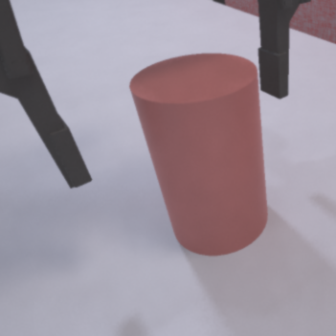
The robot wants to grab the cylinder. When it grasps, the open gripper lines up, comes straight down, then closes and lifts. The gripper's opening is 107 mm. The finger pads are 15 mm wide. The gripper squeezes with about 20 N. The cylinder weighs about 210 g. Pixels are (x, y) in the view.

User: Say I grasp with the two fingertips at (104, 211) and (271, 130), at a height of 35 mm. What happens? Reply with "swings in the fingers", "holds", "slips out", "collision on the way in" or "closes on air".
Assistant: holds
